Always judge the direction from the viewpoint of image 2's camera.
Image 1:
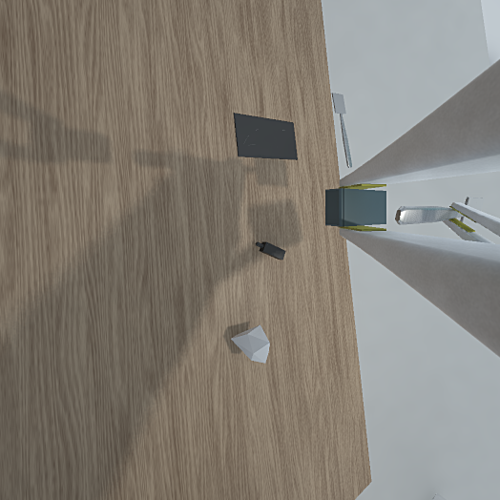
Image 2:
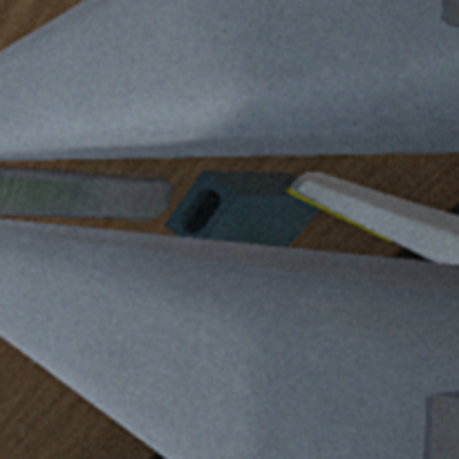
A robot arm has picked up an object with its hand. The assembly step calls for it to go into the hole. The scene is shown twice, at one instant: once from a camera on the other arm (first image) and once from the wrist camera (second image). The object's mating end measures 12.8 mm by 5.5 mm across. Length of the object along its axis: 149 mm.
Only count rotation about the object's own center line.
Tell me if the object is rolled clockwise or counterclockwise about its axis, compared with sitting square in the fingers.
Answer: Clockwise
